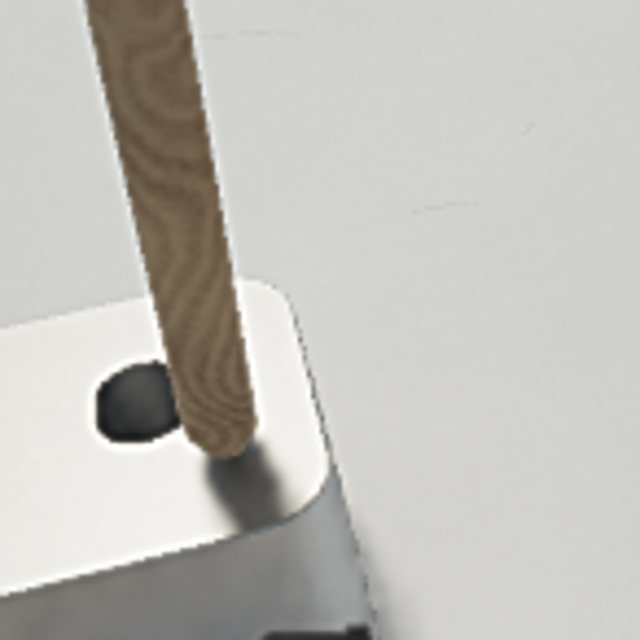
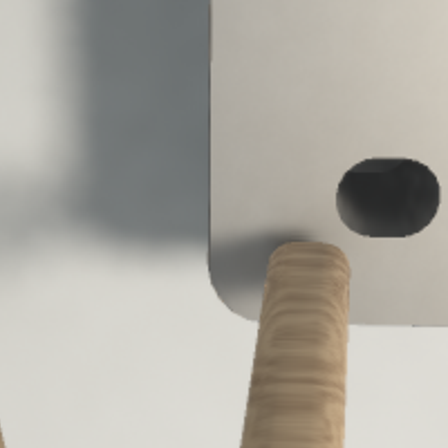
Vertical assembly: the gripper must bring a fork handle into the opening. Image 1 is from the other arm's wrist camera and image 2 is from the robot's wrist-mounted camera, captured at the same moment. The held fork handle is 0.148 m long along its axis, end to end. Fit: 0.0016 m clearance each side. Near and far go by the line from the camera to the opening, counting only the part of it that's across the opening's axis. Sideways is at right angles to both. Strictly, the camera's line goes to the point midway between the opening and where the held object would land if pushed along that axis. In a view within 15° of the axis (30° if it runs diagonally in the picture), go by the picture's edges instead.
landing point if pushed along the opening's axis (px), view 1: x=225, y=444
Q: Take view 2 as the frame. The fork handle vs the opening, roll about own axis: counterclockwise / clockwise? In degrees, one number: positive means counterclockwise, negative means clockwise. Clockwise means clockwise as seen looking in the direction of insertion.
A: 1
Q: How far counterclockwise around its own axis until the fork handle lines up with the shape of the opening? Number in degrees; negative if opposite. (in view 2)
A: -1
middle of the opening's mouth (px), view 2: x=388, y=198
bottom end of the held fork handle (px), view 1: x=222, y=435
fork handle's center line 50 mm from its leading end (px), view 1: x=146, y=60
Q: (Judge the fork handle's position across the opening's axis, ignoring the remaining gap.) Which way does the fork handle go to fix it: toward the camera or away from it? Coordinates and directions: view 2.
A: Toward the camera, 5.3 mm.
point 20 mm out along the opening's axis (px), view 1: x=91, y=270
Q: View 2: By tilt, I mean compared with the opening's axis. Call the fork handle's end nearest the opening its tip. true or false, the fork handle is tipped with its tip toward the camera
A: true
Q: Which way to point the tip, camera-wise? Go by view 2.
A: Away from the camera.
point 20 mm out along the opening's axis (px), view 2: x=402, y=242
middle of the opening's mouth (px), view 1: x=143, y=401
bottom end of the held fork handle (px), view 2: x=310, y=257
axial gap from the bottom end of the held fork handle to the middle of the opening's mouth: 1.4 mm
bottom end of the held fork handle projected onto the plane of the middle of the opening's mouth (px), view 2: x=309, y=254
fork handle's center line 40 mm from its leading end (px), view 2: x=297, y=395
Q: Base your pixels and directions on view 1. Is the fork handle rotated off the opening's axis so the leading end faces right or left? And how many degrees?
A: left, 5°
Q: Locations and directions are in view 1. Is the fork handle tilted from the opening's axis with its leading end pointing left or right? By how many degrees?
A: left, 5°
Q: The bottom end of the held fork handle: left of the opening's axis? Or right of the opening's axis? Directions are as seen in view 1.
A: right
